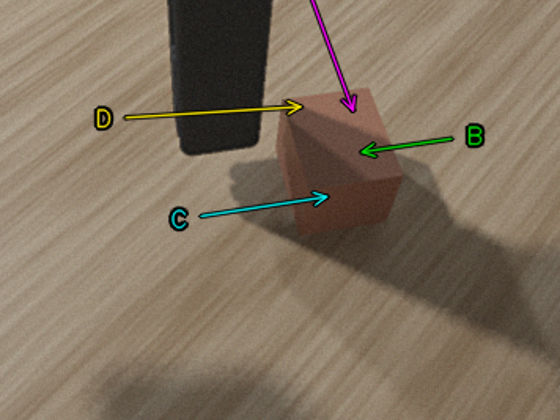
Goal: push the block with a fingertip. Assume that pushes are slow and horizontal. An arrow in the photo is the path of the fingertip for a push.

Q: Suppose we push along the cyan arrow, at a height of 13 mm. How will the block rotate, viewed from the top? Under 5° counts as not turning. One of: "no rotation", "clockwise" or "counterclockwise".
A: counterclockwise
